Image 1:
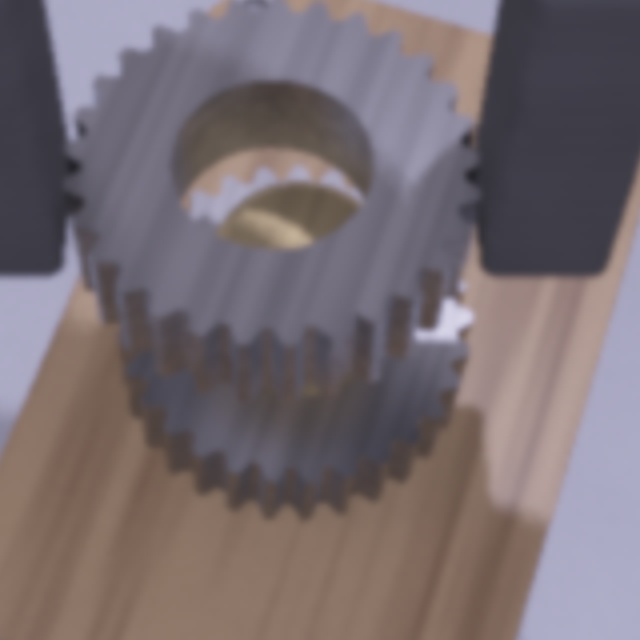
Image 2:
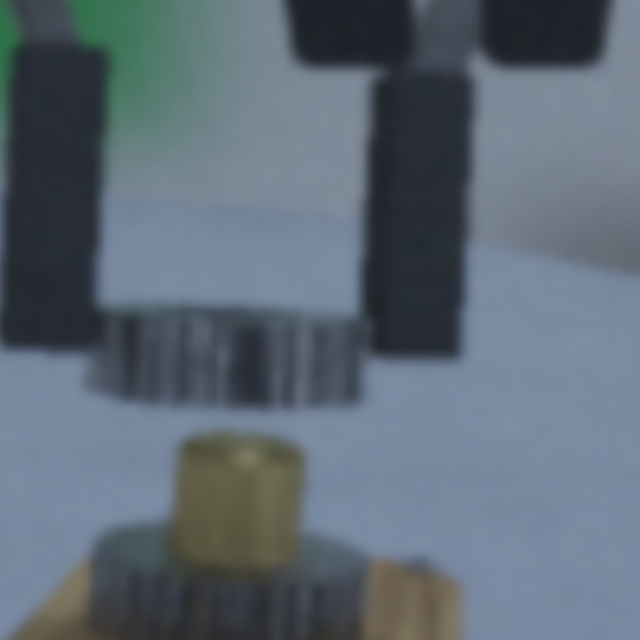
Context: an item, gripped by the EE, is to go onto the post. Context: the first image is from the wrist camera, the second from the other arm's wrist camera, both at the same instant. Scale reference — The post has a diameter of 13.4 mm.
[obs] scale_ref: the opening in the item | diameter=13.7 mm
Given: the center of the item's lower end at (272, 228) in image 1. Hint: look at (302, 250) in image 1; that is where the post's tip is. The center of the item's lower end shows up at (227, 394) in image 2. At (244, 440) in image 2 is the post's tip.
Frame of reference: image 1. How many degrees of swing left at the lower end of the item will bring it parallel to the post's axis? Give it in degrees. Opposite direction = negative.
+2
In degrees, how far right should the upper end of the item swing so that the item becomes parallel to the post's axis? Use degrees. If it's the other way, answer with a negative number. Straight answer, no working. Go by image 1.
+2
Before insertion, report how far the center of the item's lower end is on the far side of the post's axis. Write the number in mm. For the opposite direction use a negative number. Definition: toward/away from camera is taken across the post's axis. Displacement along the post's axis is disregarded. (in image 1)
-1.1
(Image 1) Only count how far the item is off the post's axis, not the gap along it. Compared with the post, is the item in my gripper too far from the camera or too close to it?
It's too close to the camera.
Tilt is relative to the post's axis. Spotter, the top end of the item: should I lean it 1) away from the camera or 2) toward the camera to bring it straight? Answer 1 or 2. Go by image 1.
2
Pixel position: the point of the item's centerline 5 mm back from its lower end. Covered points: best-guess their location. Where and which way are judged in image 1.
(272, 189)
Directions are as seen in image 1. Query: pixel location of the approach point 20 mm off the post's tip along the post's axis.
(318, 96)
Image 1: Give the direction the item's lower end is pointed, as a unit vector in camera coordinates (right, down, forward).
[0.00, 0.45, 0.89]
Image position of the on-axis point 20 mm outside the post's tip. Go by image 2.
(263, 243)
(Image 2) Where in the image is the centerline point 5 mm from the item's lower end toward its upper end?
(230, 344)
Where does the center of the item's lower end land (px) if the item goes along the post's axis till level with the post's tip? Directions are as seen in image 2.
(222, 441)
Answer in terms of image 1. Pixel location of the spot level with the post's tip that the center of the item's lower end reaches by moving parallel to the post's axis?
(270, 260)
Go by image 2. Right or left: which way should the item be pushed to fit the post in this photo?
It should be pushed to the right.
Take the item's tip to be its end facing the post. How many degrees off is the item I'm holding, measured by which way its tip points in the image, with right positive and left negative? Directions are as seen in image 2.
3°
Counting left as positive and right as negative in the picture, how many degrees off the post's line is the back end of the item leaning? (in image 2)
3°
